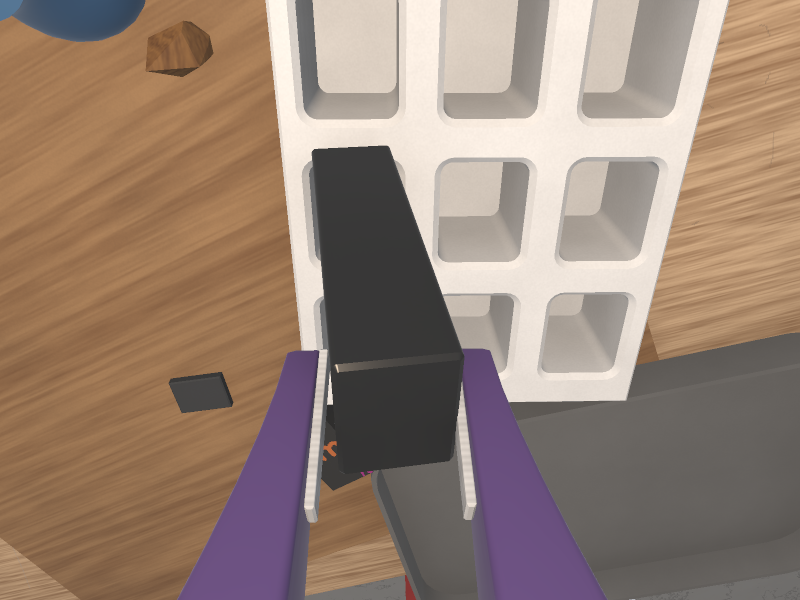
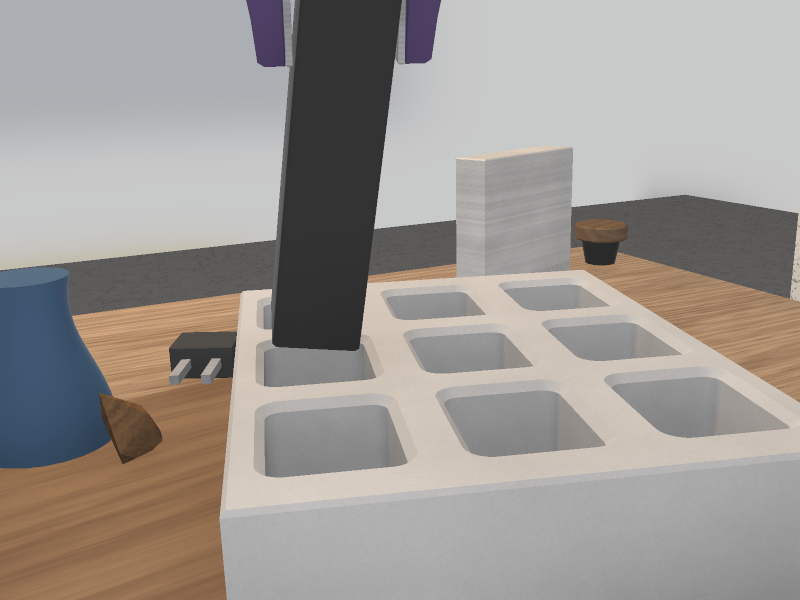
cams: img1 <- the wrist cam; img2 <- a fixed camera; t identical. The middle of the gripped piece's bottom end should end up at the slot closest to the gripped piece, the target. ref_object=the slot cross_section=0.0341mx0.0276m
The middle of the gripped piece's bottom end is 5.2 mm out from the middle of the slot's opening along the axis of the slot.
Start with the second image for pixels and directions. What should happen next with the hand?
Swing the gripped piece's back end 8.0° left and 7.3° away from the camera, pivoting on its tip. Shift the gripped piece 10.3 mm towards the camera. Then slide it straight in.
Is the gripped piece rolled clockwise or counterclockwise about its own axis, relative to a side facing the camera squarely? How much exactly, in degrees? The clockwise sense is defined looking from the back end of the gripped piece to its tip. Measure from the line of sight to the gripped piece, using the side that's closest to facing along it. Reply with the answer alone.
Counterclockwise, 5.5°
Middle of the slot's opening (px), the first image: (355, 217)
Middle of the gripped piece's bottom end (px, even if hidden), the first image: (352, 191)
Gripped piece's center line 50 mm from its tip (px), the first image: (372, 290)
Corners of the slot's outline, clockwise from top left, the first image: (307, 165), (398, 164), (398, 265), (315, 266)
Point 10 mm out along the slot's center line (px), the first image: (353, 230)
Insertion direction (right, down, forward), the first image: [-0.02, -0.50, 0.87]
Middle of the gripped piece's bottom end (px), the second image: (313, 327)
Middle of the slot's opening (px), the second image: (317, 357)
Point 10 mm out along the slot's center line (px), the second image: (315, 321)
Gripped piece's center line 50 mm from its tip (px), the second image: (331, 144)
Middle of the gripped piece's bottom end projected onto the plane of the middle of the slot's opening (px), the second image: (314, 345)
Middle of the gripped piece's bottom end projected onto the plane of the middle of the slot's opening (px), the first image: (353, 186)
